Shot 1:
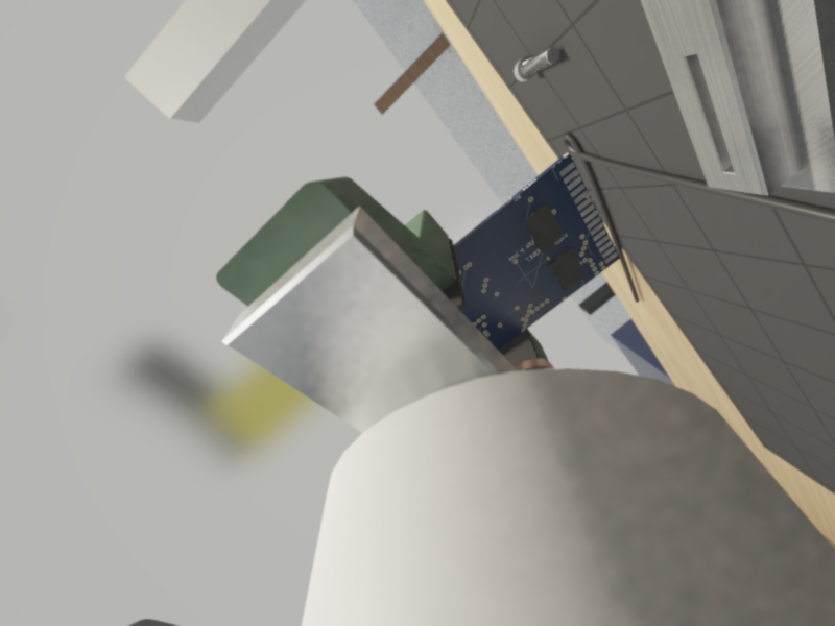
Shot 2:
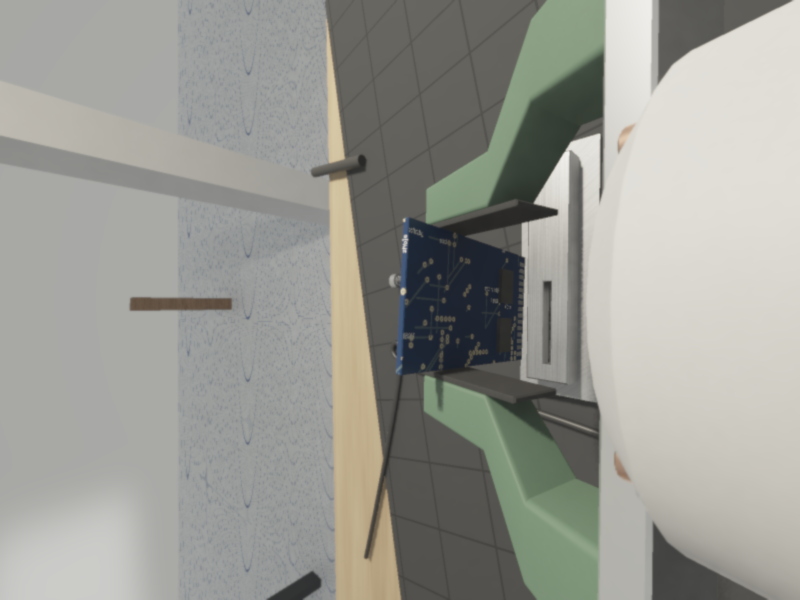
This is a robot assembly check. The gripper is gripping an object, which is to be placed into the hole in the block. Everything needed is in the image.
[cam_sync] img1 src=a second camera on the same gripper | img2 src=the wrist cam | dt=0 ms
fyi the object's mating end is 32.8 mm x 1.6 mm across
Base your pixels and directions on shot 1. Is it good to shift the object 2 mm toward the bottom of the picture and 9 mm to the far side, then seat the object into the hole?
No. Tilt the object's tail end 3° toward the bottom of the picture, pivoting on its tip. Then make that move, and guide it straight in.
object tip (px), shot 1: (595, 209)
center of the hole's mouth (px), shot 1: (710, 119)
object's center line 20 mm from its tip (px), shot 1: (529, 261)
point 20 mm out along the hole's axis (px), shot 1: (644, 175)
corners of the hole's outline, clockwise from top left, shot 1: (684, 57), (696, 54), (733, 173), (722, 172)
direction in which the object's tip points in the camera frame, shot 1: [0.77, -0.62, -0.14]
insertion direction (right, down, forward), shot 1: [0.74, -0.66, -0.16]
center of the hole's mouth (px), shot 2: (546, 322)
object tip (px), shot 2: (521, 308)
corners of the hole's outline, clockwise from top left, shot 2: (543, 281), (551, 281), (550, 365), (542, 363)
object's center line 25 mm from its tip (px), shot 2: (480, 303)
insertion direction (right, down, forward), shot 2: [0.70, 0.01, 0.71]
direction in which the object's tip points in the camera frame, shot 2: [0.70, 0.06, 0.71]
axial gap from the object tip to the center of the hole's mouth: 38 mm
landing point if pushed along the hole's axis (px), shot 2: (563, 307)
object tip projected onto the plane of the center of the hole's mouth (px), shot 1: (729, 94)
